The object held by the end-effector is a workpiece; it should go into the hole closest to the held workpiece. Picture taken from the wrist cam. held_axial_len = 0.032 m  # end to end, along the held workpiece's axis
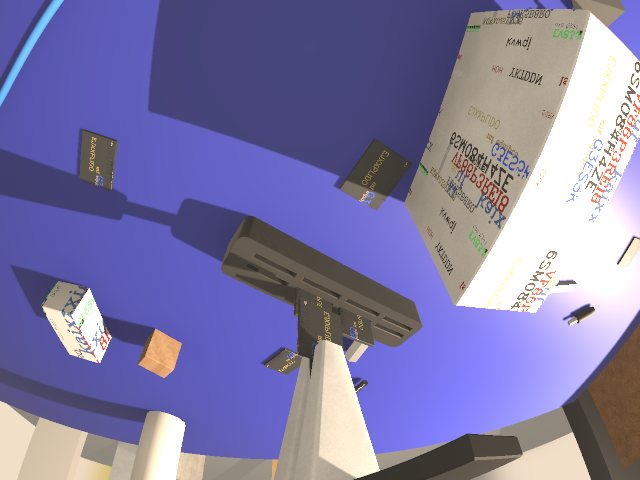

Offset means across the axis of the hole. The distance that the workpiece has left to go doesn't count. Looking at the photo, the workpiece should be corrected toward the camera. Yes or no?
No
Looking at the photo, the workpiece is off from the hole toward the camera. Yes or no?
Yes
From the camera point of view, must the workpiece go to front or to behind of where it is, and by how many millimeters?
To behind, 5.8 mm
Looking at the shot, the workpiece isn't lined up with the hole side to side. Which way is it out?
Left
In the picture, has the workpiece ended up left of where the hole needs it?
Yes
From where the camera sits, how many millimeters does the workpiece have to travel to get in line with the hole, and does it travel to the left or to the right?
1.4 mm, to the right
